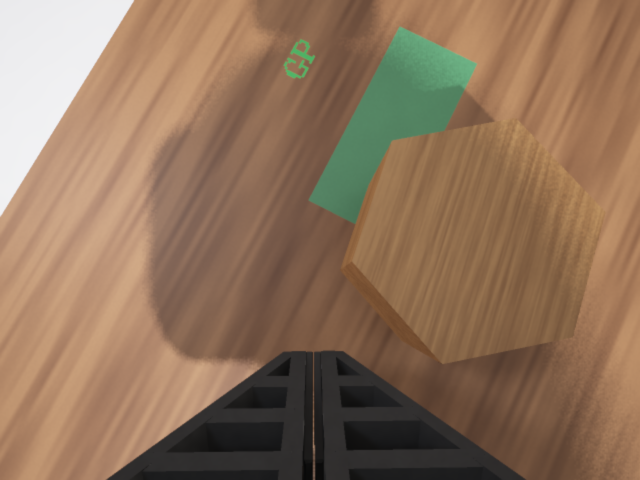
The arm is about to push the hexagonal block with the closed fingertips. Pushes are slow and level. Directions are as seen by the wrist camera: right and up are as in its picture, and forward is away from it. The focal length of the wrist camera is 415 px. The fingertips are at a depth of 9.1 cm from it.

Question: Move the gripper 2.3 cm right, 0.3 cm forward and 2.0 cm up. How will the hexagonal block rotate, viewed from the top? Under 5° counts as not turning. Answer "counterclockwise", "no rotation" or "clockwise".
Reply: no rotation

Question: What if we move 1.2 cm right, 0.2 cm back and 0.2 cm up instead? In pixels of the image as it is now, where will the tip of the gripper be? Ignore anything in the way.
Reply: (369, 372)

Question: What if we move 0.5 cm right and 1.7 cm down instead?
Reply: (334, 454)

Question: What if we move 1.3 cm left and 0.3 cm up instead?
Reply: (255, 363)

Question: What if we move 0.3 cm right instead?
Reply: (326, 378)

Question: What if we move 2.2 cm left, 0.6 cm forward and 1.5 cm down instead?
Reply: (218, 434)
